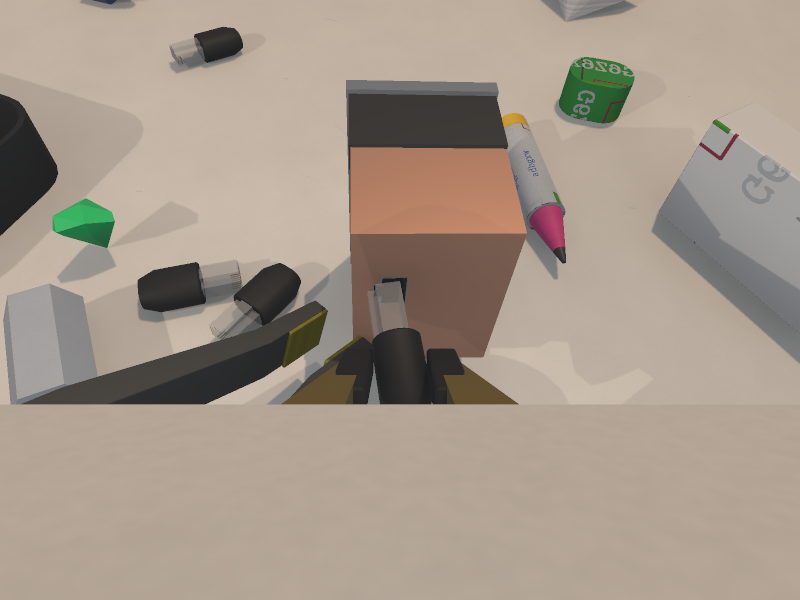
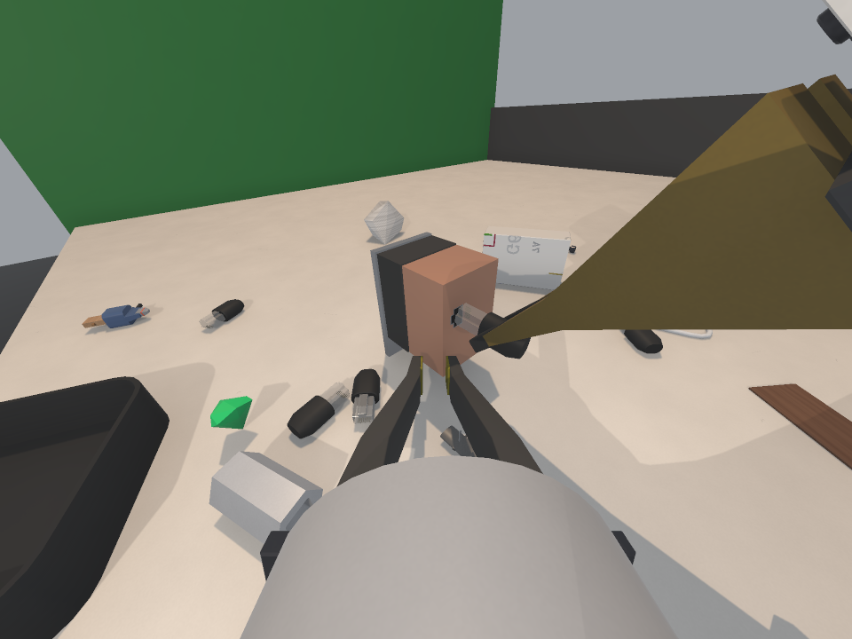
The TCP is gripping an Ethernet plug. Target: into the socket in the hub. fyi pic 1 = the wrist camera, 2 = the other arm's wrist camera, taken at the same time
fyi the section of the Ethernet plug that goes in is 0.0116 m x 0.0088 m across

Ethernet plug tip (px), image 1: [387, 292]
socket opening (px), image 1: [393, 290]
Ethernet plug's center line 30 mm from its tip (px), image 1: [405, 395]
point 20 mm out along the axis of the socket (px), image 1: [397, 351]
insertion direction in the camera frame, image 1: [-0.05, -0.82, 0.57]
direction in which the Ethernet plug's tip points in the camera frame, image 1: [-0.16, -0.87, 0.47]
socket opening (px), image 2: [458, 316]
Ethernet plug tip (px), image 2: [460, 313]
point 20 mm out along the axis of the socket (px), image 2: [486, 331]
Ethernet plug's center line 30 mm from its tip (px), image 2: [510, 340]
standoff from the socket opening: 4 mm
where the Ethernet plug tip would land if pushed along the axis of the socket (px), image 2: [455, 311]
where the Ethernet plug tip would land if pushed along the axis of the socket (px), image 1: [386, 281]
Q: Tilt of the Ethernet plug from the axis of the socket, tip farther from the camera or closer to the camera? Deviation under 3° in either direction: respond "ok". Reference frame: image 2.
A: closer
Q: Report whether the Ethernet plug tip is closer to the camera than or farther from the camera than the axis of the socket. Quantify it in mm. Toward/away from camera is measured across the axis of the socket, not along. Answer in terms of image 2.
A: closer, 5 mm
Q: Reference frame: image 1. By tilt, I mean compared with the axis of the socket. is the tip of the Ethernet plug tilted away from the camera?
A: no
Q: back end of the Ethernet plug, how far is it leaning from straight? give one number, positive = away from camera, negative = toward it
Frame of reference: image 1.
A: +7°
